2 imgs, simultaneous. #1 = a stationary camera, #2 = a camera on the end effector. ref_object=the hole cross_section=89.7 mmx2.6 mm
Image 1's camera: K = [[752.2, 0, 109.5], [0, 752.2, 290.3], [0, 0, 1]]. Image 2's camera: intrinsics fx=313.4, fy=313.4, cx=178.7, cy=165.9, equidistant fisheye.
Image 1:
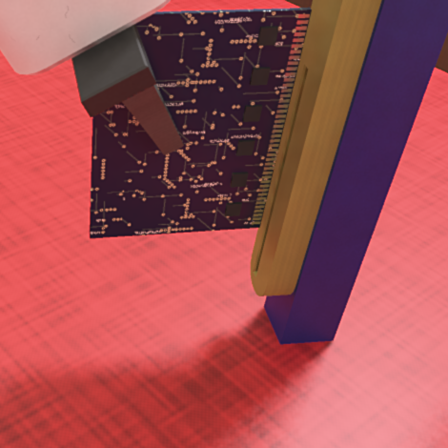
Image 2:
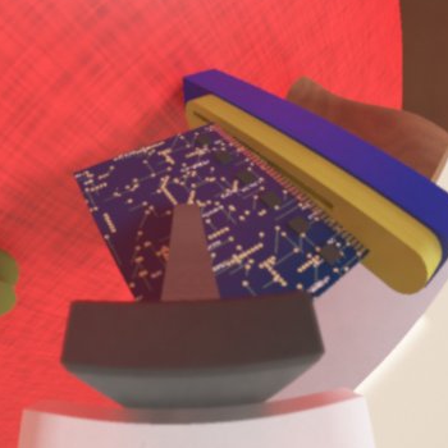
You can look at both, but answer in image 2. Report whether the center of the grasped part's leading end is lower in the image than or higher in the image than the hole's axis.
lower
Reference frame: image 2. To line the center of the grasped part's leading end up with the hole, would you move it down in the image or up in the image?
up
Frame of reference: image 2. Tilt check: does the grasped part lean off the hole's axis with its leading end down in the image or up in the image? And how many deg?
down, 1°
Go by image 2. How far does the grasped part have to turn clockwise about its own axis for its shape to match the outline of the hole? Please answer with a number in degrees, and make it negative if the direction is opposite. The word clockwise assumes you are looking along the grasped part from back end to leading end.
-3
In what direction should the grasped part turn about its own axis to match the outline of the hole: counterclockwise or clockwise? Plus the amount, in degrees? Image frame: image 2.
counterclockwise, 3°
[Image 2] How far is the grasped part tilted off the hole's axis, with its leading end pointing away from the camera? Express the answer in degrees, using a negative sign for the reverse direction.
-1
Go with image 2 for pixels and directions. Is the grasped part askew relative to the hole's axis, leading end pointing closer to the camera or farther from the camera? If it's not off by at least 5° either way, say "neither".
neither
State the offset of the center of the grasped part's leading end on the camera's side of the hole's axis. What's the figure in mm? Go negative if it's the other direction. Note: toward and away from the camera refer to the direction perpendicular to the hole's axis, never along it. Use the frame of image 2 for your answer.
15
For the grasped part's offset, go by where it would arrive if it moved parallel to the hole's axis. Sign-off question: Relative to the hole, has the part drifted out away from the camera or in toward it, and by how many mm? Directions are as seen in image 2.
In toward the camera, 15 mm
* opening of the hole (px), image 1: (277, 181)
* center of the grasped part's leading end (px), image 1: (282, 130)
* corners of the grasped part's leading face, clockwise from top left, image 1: (308, 14), (310, 16), (261, 223), (260, 220)
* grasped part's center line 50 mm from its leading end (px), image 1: (142, 137)
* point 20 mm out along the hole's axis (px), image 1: (225, 183)
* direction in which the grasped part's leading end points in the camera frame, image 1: [0.99, -0.07, 0.13]
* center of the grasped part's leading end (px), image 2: (280, 175)
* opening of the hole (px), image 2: (248, 149)
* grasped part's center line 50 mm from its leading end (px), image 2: (163, 232)
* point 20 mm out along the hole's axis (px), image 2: (211, 166)
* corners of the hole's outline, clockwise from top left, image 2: (192, 110), (329, 203), (328, 209), (192, 114)
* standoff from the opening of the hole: 3 mm
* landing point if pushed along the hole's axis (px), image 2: (285, 173)
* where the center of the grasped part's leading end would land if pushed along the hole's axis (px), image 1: (289, 130)
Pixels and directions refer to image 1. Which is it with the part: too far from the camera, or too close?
Too close to the camera, 11 mm.
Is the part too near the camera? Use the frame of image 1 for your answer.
Yes
